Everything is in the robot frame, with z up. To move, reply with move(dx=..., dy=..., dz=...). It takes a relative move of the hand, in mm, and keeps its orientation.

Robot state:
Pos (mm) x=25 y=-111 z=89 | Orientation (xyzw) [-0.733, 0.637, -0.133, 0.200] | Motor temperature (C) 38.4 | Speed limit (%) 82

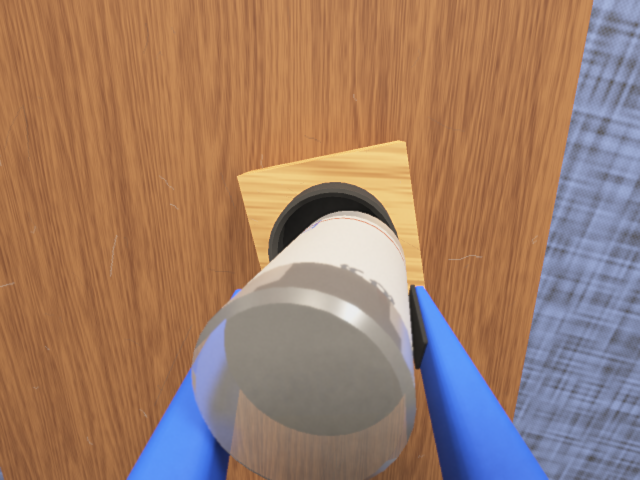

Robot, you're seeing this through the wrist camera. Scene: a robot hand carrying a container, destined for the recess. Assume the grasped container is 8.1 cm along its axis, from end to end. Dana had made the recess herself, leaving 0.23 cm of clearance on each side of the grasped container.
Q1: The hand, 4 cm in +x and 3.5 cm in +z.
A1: move(dx=40, dy=0, dz=35)
